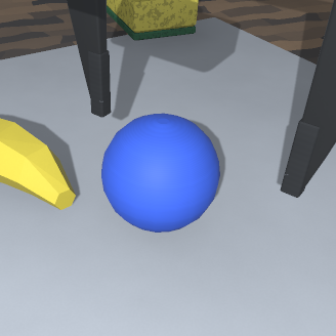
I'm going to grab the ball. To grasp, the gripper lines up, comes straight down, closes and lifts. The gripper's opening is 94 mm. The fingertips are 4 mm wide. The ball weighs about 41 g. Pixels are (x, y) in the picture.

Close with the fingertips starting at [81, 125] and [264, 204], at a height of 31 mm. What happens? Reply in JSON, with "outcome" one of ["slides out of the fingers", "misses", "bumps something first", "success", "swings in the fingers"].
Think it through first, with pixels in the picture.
Way in: clear.
The fingers overlap it by 20 mm from their tips.
Width at the pads: 48 mm
Once gripped, the pads press on it about 10° from head-on.
Weight: about 41 g
Center of mass: [160, 173], 2 mm horizontally from the middle of where it's gripped
The pads can hold that.
Answer: {"outcome": "success"}
